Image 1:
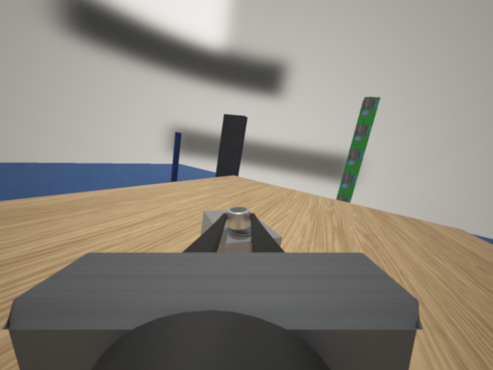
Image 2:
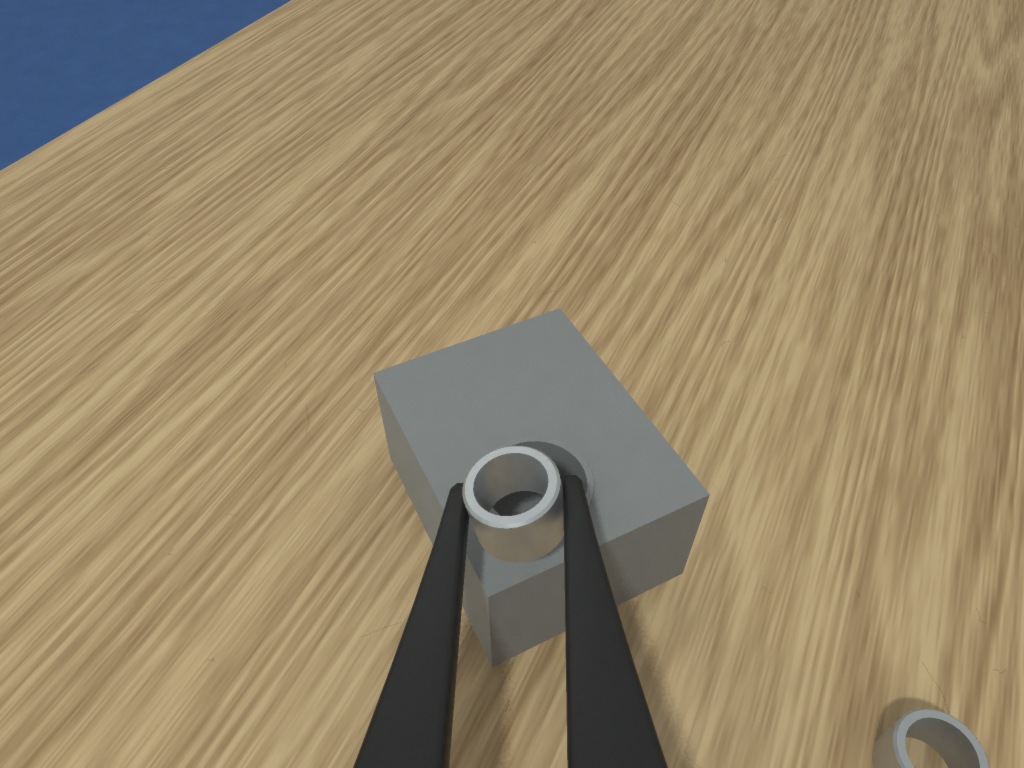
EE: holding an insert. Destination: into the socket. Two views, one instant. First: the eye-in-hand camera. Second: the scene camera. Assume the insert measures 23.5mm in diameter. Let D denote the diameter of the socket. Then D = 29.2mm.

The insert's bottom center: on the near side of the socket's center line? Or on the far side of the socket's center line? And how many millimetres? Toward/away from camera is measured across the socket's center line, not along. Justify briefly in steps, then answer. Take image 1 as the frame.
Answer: Image 1: bottom at (238, 224), socket at (240, 228)
Image 2: bottom at (521, 520), socket at (535, 482)
Let g be the gap along the axis, d the offset away from image 1's camera, and s the offset to the right in image 1
s ≈ -2.9 mm
In image 1 it looks 3.2 mm out along the axis: 0.91 g + 0.41 d = 3.2
In image 2 it looks -9.7 mm out along the axis: 0.57 g + 0.82 d - 0.01 s = -9.7
Solving: g = 12.9 mm, d = -20.8 mm
Final answer: near side, 20.8 mm
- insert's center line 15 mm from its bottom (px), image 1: (238, 210)
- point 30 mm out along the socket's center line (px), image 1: (245, 203)
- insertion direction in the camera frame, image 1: [-0.17, 0.97, 0.18]
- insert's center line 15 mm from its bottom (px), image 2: (511, 486)
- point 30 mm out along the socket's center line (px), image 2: (538, 414)
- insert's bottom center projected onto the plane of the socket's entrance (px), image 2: (521, 547)
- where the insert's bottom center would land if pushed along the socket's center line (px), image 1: (236, 236)
